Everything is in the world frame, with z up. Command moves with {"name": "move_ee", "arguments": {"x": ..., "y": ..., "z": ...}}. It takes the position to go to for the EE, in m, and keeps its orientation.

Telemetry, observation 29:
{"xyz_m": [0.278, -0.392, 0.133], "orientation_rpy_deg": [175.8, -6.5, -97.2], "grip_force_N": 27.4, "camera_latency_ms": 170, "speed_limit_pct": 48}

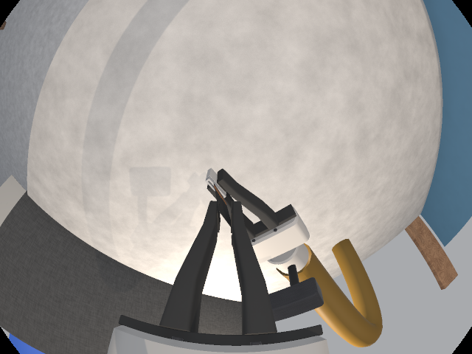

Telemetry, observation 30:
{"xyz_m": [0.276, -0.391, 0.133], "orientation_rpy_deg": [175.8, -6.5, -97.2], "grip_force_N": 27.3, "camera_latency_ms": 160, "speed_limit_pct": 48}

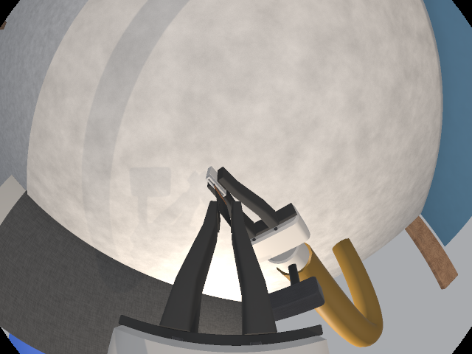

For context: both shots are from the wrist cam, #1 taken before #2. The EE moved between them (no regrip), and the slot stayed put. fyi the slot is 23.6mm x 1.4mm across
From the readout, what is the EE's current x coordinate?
0.276 m
